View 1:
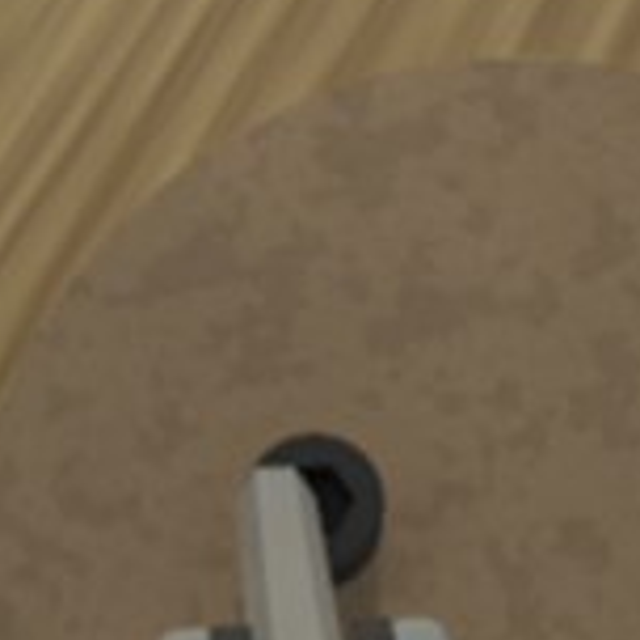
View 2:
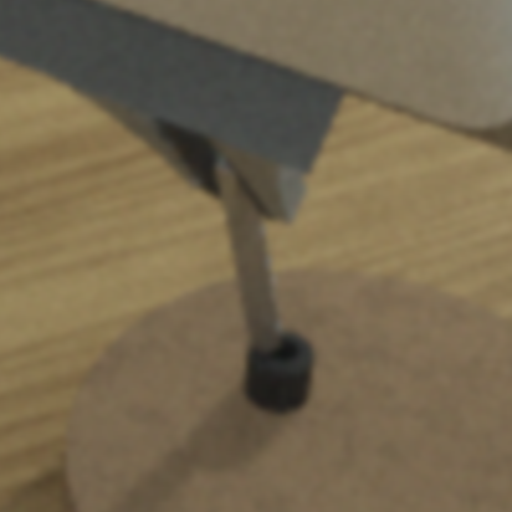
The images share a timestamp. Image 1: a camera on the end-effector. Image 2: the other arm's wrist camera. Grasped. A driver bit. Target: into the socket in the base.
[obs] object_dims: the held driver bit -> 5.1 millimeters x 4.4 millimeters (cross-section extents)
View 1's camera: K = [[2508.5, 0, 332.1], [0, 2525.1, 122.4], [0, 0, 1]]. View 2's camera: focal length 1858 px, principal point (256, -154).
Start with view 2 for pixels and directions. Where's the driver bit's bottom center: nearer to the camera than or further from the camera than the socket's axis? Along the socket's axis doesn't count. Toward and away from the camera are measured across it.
Further
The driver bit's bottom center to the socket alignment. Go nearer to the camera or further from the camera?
Nearer
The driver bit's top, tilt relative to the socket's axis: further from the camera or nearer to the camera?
Nearer
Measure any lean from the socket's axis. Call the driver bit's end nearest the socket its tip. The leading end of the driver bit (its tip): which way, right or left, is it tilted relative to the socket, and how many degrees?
Right, 7.5°
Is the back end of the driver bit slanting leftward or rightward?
It slants leftward.
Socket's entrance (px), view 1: (314, 501)
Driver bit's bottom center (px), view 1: (275, 500)
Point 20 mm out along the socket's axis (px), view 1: (313, 429)
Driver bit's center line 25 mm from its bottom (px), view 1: (291, 620)
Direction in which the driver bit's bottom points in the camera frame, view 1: [-0.06, -0.11, 0.99]
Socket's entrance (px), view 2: (281, 349)
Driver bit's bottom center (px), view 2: (265, 336)
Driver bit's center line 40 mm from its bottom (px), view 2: (240, 192)
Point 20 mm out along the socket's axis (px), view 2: (298, 230)
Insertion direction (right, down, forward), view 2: [-0.10, 0.90, 0.43]
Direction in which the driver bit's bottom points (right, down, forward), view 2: [0.08, 0.63, 0.77]
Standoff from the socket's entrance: 1.0 mm
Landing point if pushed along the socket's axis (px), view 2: (265, 342)
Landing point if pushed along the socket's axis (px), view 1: (275, 503)
